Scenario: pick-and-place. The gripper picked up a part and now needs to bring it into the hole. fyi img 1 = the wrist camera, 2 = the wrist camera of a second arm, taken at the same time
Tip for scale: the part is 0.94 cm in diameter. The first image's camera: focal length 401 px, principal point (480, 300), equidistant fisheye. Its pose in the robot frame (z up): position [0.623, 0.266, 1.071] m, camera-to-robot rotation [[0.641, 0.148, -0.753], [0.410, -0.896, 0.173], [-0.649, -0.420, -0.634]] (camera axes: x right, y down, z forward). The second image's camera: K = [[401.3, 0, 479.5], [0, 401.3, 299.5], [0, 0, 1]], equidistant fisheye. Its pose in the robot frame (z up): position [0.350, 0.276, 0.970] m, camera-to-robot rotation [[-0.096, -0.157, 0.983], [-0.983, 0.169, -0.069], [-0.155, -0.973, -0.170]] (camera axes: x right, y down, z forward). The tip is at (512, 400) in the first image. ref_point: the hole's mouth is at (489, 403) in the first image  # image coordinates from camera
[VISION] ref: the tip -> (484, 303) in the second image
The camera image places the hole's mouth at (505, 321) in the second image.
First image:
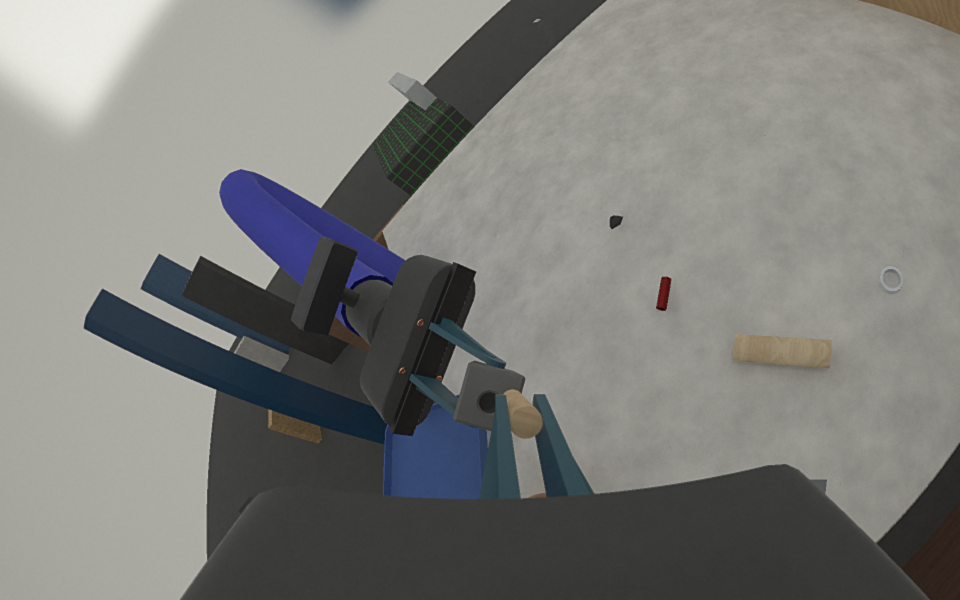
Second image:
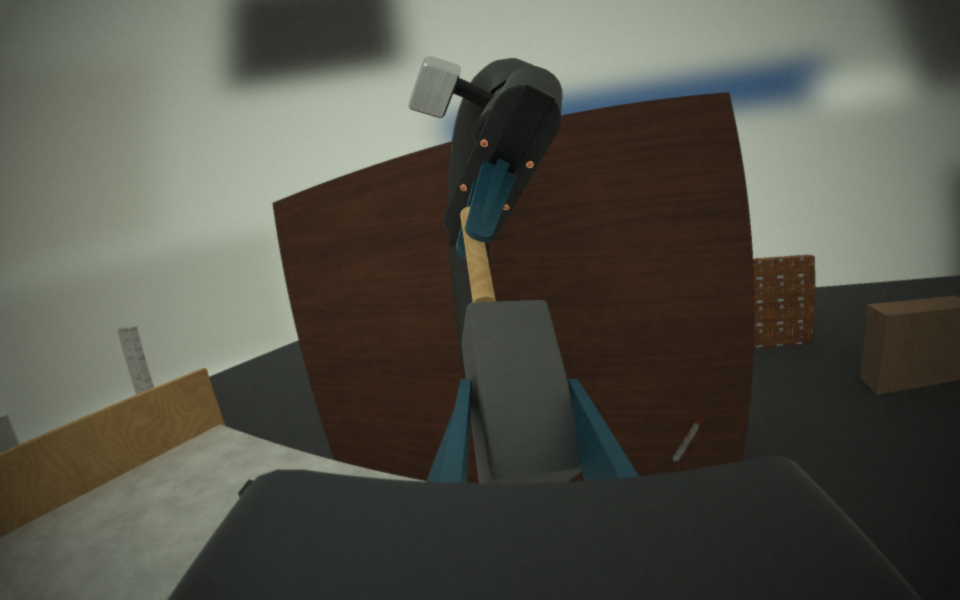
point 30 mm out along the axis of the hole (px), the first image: (490, 412)
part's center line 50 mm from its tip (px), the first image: (523, 418)
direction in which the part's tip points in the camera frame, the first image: [0.01, 0.14, 0.99]
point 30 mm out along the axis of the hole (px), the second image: (493, 262)
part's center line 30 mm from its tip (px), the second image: (475, 251)
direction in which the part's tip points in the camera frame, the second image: [0.13, 0.80, -0.59]
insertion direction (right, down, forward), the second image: [0.13, 0.80, -0.59]
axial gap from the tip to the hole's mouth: 14.9 mm
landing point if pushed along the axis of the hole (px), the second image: (489, 333)
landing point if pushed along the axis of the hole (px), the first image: (510, 397)

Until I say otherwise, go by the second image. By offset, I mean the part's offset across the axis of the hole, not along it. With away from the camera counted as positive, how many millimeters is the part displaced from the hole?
6.8 mm

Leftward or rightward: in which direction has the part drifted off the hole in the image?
Leftward

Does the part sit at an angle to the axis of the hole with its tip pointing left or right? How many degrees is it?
0.0°

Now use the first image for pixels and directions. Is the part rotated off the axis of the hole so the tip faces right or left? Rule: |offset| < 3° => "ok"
ok
